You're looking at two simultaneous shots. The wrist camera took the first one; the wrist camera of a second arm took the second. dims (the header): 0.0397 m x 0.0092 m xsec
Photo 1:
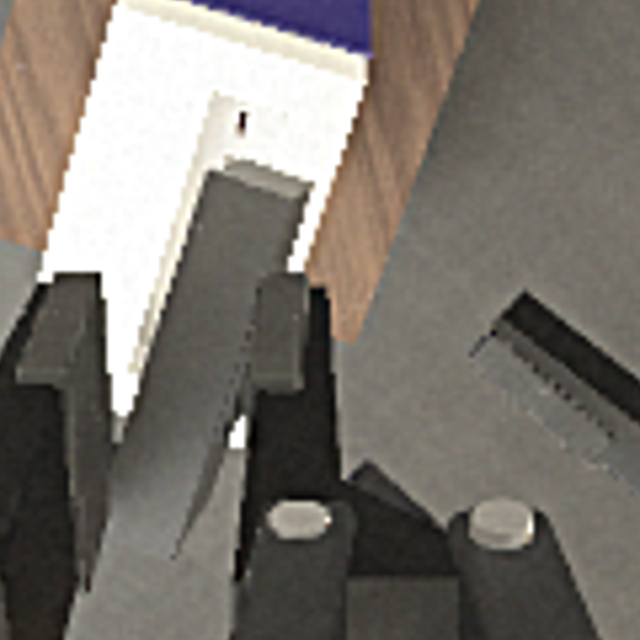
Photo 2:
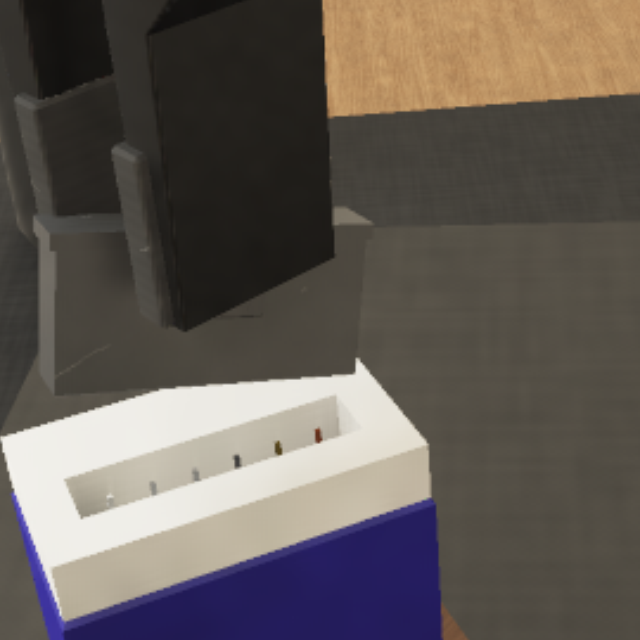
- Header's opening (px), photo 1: (204, 248)
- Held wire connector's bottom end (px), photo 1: (226, 332)
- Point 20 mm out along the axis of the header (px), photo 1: (186, 326)
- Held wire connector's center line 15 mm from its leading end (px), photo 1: (198, 360)
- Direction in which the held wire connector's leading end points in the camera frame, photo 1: [0.10, 0.06, 0.99]
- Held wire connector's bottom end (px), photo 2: (200, 374)
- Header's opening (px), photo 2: (214, 453)
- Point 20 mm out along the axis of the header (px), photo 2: (195, 329)
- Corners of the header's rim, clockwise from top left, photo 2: (63, 479), (336, 394), (362, 428), (80, 519)
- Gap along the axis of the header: 16 mm
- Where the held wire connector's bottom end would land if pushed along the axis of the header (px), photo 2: (216, 475)
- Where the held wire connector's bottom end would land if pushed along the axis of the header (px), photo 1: (237, 268)

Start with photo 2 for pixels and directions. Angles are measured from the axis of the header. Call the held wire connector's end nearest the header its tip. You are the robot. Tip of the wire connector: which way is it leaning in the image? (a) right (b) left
b

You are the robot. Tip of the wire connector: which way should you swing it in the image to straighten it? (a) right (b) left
a

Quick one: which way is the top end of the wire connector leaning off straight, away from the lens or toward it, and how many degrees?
Away from the lens, 14°

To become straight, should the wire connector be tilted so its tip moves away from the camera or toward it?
It should be tilted so its tip moves away from the camera.

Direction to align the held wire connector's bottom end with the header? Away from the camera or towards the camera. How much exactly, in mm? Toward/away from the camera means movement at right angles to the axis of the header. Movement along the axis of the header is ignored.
5 mm away

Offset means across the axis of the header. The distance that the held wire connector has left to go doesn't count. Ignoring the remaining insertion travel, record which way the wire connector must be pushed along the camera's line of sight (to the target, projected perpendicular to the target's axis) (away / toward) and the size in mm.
Away, 5 mm

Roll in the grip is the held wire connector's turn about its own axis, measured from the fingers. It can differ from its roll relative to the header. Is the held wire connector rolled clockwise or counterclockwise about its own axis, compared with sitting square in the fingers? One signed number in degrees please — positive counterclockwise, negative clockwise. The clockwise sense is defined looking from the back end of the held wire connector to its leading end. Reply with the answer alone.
-18

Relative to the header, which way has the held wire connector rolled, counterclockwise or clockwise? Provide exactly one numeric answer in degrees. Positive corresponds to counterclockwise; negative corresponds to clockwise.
0
